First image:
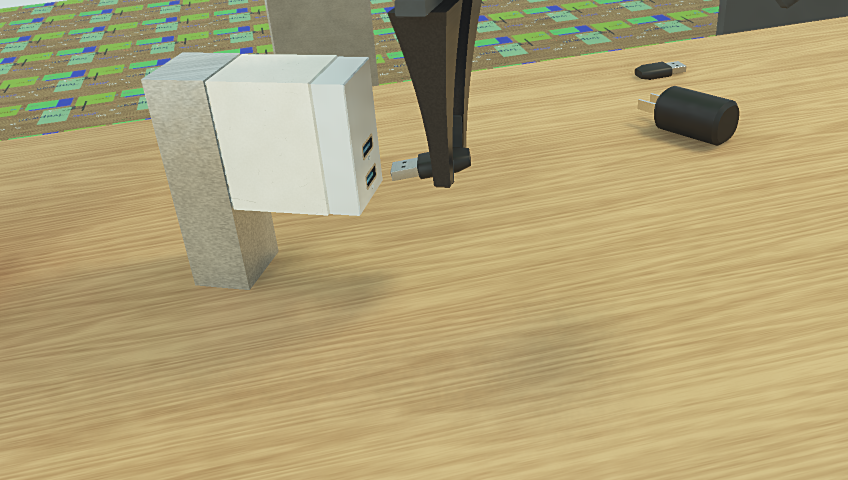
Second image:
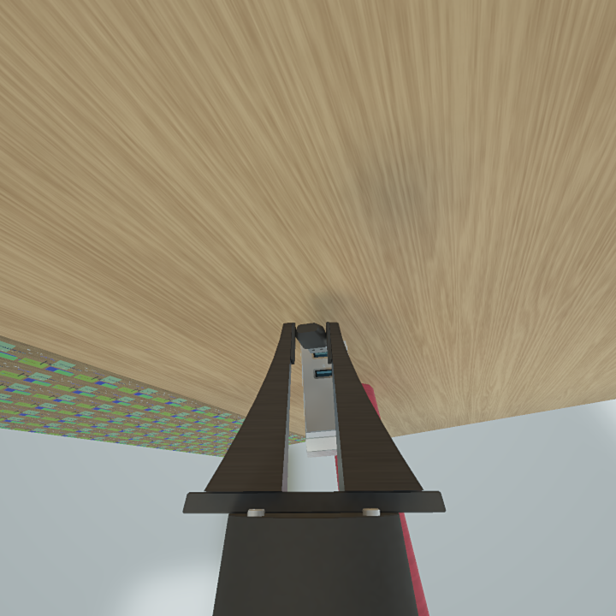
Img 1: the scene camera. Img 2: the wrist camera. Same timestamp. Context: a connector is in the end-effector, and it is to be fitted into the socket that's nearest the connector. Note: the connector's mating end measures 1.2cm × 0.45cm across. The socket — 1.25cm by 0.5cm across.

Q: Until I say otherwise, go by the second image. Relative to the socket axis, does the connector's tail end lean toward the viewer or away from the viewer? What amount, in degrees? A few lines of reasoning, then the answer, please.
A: Leading end at [319, 349]
30 mm back along its center line: [308, 331]
If it were straight, that would be at [319, 322]
The difference has a component of 7.7 px toward the viewer
At about 1.46 px/mm, that's 7.7 / 1.46 = 5.3 mm
Its tail end leans asin(5.3 / 30) = 10° that way, so its leading end points away from the viewer
=> 10° toward
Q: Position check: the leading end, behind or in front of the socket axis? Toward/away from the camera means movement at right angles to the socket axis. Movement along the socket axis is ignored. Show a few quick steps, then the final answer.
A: The second image: leading end at [319, 349], socket at [322, 353]
The first image: leading end at [392, 171], socket at [371, 176]
Let g be the gap along the axis, d the offset away from the second image's camera, and s the offset to the right in the second image
s ≈ -2.3 mm
In the second image it looks 2.8 mm out along the axis: 0.48 g + 0.88 d + 0.01 s = 2.8
In the first image it looks 9.2 mm out along the axis: 0.95 g + 0.1 d - 0.3 s = 9.2
Solving: g = 9.1 mm, d = -1.8 mm
=> In front
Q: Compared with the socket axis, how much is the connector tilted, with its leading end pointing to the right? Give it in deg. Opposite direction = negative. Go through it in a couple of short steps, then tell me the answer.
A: Leading end at [319, 349]
30 mm back along its center line: [308, 331]
If it were straight, that would be at [319, 322]
The difference has a component of 10.6 px to the left
At about 1.77 px/mm, that's 10.6 / 1.77 = 6.0 mm
Its tail end leans asin(6.0 / 30) = 12° that way, so its leading end points to the right
=> 12
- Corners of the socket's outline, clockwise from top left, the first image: [374, 164], [376, 174], [367, 187], [366, 177]
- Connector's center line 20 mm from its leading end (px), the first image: [437, 163]
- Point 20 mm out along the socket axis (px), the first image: [415, 178]
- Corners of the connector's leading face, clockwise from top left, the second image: [310, 347], [327, 345], [328, 351], [310, 353]
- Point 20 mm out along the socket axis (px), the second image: [323, 338]
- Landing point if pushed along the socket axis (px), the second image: [318, 356]
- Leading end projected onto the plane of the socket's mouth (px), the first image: [372, 170]
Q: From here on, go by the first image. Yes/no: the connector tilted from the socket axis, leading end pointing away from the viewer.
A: No
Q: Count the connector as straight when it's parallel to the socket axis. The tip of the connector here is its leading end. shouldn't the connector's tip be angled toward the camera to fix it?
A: no
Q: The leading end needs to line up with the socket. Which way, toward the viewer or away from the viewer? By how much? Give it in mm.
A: 1.6 mm toward
